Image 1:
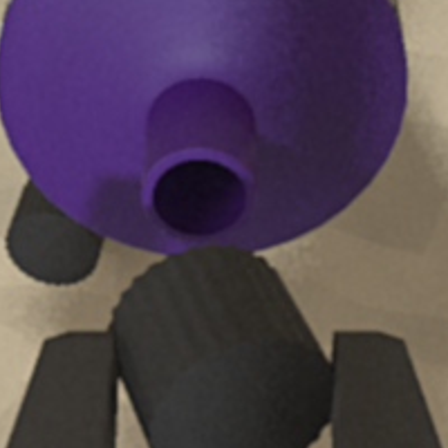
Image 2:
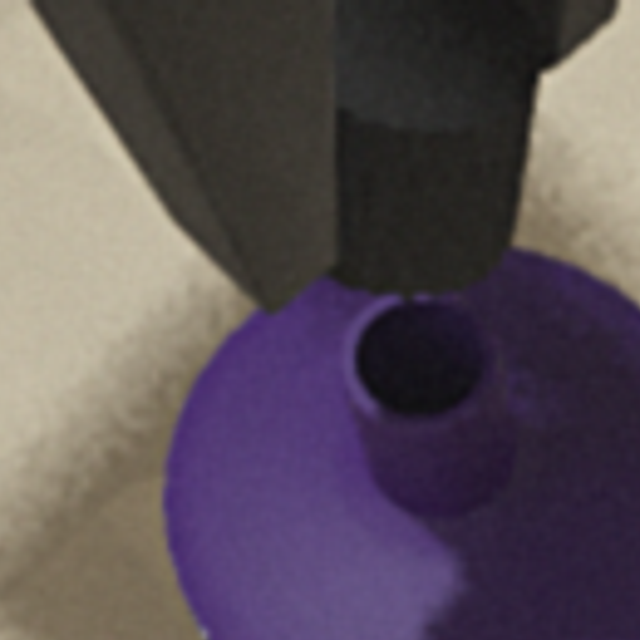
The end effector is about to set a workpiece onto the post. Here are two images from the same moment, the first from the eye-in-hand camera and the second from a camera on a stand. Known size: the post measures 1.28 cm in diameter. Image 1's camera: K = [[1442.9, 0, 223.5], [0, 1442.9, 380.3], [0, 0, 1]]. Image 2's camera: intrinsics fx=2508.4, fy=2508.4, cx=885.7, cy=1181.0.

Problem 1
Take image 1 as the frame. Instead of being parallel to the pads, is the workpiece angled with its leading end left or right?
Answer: left
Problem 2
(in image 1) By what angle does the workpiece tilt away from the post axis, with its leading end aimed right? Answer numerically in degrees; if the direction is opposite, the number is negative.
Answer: -18
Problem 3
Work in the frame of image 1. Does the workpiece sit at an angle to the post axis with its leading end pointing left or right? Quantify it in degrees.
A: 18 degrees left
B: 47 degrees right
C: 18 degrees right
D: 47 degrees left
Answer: A
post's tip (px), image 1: [199, 198]
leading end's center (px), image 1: [197, 320]
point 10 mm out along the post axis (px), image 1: [198, 254]
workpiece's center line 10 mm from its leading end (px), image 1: [229, 384]
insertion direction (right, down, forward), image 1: [0.00, -0.68, 0.73]
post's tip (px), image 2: [419, 357]
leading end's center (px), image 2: [386, 202]
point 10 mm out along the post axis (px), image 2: [402, 284]
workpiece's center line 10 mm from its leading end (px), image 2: [398, 88]
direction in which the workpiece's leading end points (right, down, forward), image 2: [-0.26, 0.45, 0.85]
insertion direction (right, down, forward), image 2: [-0.05, 0.24, 0.97]
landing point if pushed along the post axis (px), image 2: [422, 359]
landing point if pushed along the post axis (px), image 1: [199, 200]
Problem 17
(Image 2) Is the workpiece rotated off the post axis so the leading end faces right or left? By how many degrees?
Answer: 15 degrees left
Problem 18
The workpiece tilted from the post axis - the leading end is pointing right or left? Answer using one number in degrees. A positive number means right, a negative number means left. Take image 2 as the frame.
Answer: -15
